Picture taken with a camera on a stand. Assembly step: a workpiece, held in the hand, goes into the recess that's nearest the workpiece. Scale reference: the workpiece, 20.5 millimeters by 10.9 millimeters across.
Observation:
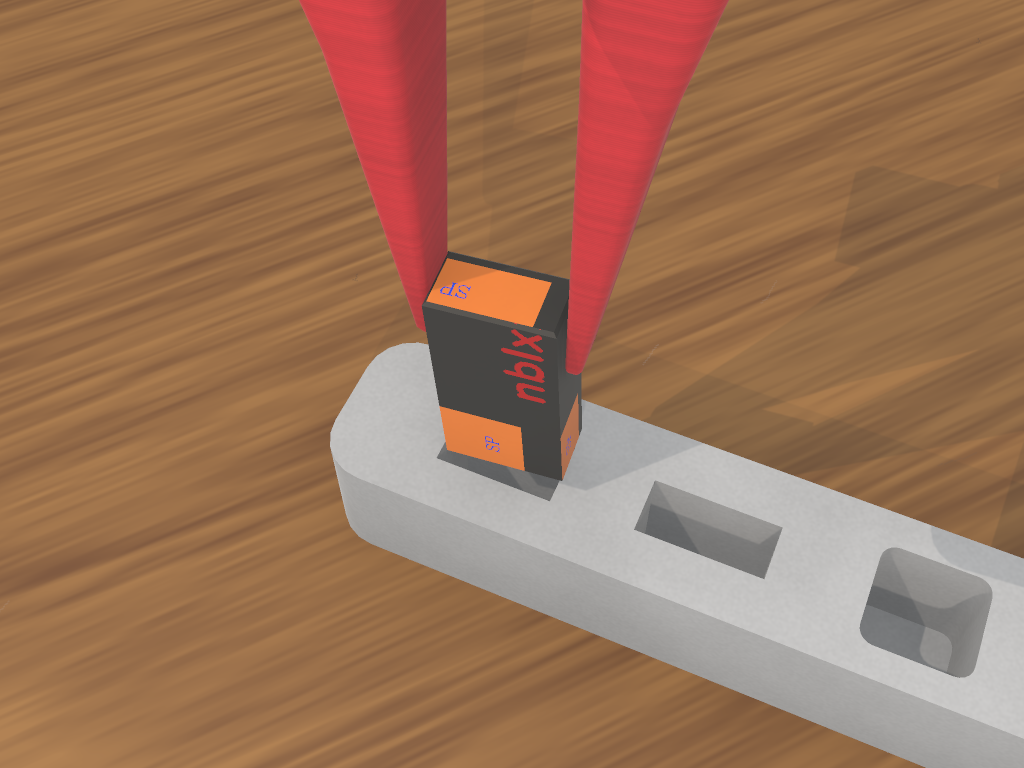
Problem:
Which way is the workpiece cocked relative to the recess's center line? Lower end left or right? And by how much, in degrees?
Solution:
Right, 3°
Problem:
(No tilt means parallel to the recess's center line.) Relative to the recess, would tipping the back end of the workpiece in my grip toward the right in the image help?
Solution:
Yes
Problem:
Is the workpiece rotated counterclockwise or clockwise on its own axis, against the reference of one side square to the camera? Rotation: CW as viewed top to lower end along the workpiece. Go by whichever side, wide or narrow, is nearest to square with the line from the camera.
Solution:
Clockwise
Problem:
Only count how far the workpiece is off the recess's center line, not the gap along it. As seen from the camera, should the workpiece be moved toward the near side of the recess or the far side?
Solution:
far
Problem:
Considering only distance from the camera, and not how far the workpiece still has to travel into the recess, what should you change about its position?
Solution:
Move it farther from the camera
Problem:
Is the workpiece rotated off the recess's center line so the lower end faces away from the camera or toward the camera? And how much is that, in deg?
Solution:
Toward, 2°
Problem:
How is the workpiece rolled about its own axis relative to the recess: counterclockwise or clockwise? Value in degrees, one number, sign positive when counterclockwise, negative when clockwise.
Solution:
4
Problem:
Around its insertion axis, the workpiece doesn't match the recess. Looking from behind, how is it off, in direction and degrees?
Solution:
Counter-clockwise by 4°
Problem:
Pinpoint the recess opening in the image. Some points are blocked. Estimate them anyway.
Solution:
[506, 452]
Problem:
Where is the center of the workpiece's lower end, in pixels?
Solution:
[514, 441]
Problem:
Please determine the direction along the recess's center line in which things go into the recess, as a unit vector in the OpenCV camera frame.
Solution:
[0.00, 0.55, 0.83]
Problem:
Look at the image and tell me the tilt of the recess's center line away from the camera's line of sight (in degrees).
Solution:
30°
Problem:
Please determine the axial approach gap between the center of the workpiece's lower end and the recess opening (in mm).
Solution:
4.9 mm
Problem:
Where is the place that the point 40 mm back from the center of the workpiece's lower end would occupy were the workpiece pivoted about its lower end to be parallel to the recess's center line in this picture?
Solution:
[515, 297]
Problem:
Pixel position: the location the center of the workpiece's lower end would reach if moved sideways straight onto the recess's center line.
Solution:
[506, 437]
